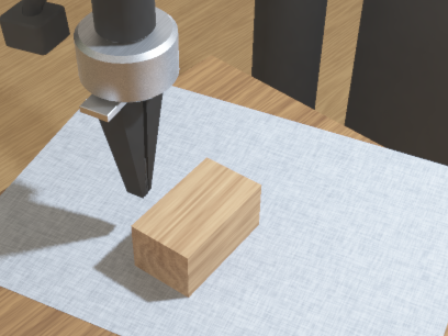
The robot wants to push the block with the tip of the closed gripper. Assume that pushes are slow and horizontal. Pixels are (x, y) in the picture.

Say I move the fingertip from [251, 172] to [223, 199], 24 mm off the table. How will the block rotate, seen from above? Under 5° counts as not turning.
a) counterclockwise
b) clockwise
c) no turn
c
